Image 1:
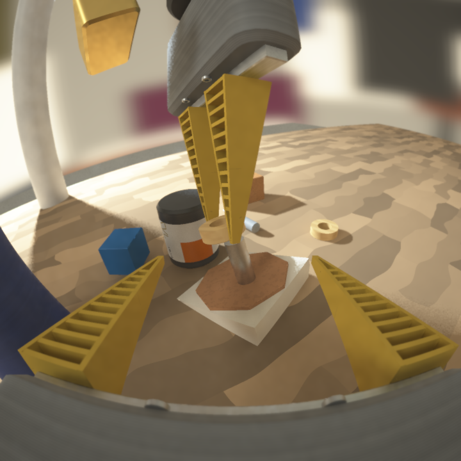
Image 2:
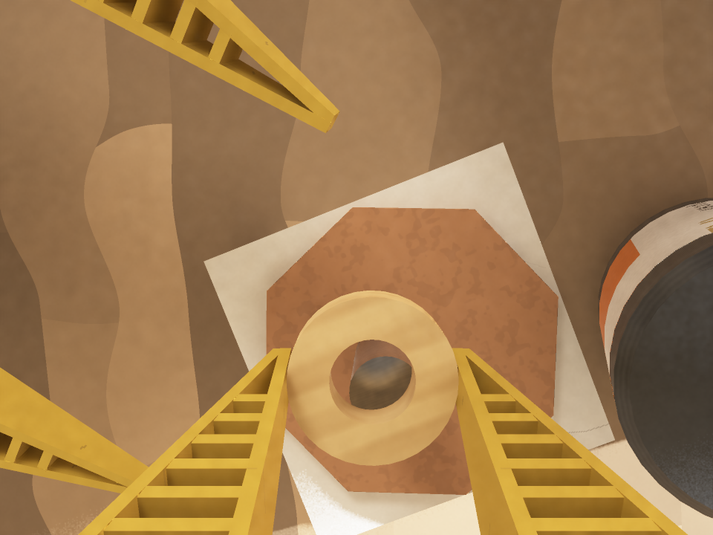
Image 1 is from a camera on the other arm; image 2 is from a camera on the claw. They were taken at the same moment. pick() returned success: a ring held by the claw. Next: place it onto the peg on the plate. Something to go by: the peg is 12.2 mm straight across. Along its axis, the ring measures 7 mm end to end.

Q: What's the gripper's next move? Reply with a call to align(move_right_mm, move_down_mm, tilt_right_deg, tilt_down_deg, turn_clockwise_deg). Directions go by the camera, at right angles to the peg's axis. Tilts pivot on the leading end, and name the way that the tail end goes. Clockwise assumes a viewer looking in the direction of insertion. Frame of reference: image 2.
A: align(2.3, 5.4, -2, -1, 0)
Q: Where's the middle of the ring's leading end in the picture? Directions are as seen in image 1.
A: (224, 234)
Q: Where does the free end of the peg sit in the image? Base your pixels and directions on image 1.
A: (233, 240)
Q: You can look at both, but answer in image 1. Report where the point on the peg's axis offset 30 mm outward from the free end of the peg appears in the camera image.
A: (218, 192)
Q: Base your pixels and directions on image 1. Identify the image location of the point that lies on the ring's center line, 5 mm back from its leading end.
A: (221, 226)
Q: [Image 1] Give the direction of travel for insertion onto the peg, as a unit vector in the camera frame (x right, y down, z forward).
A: [0.28, 0.89, 0.36]
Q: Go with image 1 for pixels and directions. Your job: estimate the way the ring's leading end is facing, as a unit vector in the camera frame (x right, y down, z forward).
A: [0.29, 0.90, 0.32]
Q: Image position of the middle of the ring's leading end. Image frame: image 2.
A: (371, 370)
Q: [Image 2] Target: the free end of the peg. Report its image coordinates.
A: (385, 392)
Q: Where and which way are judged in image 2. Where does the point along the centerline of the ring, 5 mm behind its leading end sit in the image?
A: (372, 378)
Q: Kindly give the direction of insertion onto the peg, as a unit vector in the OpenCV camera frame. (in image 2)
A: [0.04, -0.09, 1.00]
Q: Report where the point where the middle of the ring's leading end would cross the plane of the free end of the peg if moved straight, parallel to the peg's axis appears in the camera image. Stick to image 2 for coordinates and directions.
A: (371, 360)
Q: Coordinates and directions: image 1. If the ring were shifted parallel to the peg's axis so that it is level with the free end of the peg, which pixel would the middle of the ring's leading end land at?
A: (227, 245)
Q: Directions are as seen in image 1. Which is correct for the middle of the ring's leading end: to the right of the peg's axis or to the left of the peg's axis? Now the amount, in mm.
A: 4.2 mm left
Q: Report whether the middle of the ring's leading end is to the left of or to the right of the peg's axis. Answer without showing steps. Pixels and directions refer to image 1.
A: left
